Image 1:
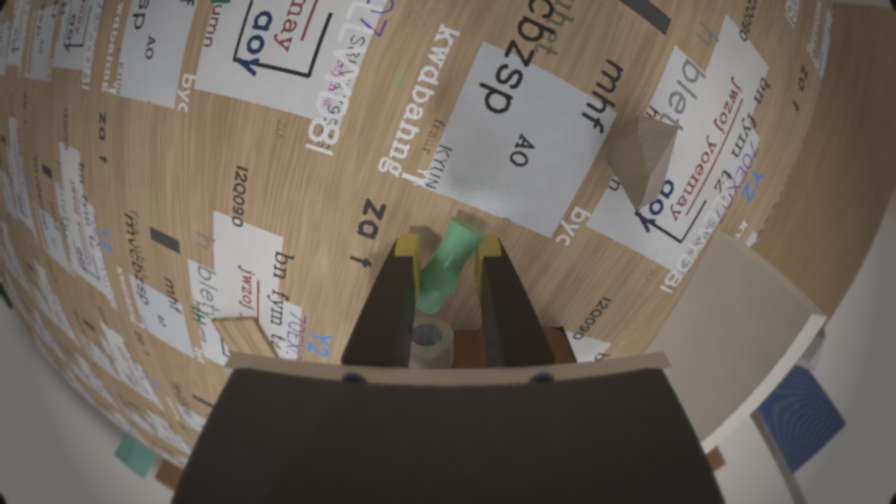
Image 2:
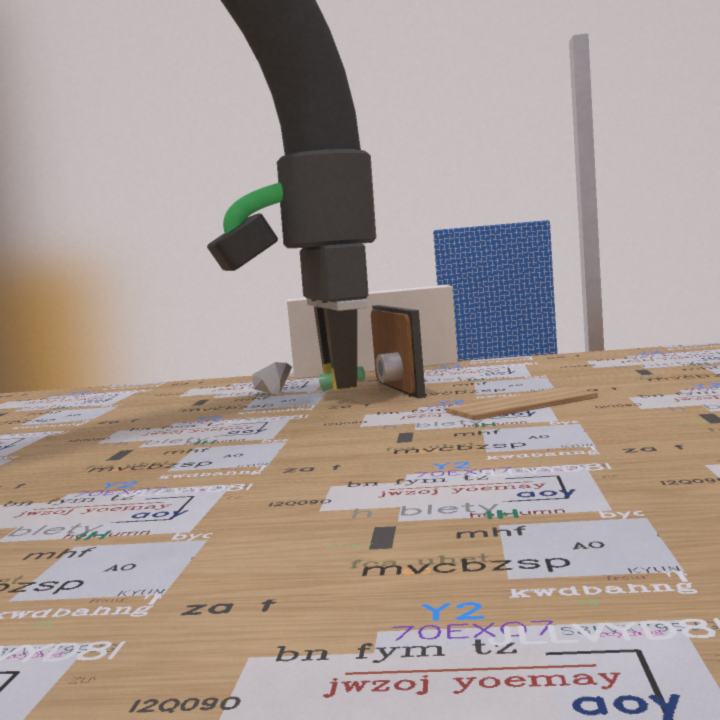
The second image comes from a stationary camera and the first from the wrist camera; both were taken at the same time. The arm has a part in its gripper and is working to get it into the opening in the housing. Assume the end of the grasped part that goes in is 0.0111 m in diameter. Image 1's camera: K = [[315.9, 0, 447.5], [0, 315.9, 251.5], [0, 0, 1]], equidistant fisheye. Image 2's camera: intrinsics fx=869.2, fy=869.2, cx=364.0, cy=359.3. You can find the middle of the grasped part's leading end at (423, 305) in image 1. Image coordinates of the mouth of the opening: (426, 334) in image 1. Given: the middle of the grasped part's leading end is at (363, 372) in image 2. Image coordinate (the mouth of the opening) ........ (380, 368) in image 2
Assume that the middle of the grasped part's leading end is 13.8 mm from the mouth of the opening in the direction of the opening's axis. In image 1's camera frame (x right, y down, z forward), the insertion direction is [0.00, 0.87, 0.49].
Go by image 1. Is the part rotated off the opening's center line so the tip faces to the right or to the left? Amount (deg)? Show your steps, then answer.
Tip at (423, 305)
30 mm back along its center line: (464, 234)
If it were straight, that would be at (419, 230)
The difference has a component of 45.7 px to the right
At about 3.06 px/mm, that's 45.7 / 3.06 = 14.9 mm
Its rear end leans asin(14.9 / 30) = 30° that way, so its tip points to the left
Answer: Left, 30 degrees
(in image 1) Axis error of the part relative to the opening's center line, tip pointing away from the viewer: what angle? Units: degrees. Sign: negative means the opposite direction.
-10
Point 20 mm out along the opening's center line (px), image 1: (424, 293)
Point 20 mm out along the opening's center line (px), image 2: (354, 371)
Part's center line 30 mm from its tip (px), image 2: (326, 382)
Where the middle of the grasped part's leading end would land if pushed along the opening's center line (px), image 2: (380, 370)
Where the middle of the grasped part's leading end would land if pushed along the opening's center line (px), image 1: (425, 332)
